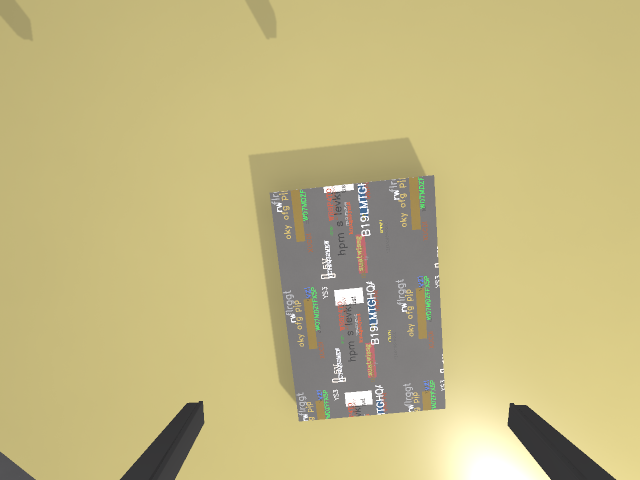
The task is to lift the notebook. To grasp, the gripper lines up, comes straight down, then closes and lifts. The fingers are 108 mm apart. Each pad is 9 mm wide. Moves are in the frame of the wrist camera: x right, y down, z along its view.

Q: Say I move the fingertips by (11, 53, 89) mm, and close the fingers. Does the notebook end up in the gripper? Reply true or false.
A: false

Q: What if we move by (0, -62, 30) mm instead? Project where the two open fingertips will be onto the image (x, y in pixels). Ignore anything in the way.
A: (229, 239) and (467, 239)

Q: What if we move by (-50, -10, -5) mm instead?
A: (51, 392) and (368, 394)

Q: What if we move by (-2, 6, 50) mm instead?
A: (237, 368) and (443, 369)
